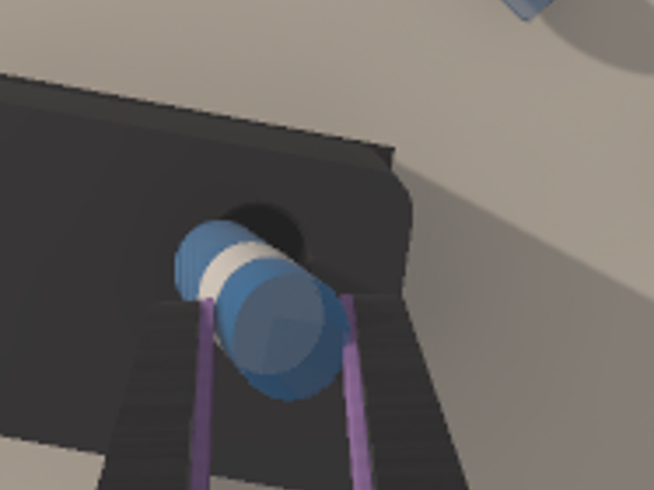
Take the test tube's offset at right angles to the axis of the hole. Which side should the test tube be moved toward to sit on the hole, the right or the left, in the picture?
right

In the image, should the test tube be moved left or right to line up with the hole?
Right

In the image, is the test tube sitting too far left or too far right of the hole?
Left

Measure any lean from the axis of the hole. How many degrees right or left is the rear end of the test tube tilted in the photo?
11.5° right.
